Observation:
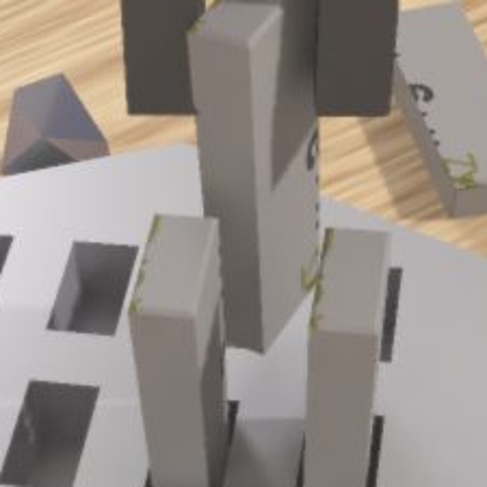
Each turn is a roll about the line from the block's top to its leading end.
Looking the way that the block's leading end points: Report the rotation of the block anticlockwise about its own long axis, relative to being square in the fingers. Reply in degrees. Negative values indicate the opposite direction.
-27

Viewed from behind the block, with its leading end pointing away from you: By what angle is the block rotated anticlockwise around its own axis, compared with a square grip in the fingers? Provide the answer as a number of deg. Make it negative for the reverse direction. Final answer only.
-27

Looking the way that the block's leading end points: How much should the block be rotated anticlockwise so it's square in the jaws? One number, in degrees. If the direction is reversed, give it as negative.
27

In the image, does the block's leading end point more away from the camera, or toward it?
away
